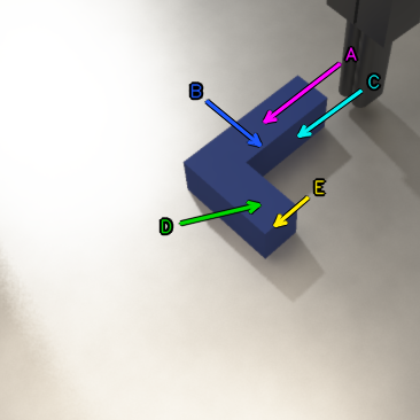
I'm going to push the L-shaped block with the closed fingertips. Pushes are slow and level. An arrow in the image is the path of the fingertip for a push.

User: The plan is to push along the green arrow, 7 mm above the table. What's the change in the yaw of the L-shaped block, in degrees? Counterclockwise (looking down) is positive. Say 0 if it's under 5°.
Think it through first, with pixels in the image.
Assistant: The push goes from (181, 223) to (258, 205).
In the image, it goes mostly right.
The center of mass is at (257, 163). Projected to the push's height, it's at (257, 169).
The push's line passes below the center of mass.
Pushing right, below the center of mass, turns it counterclockwise.
Answer: 17
